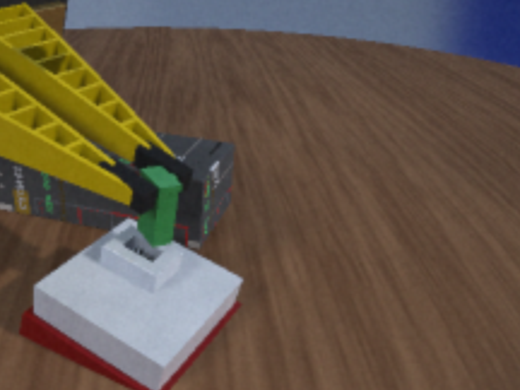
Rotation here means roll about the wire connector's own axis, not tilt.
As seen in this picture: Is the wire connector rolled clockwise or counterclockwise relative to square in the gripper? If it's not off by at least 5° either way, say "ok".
Clockwise
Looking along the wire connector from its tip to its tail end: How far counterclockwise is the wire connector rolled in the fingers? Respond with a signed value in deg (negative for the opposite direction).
23
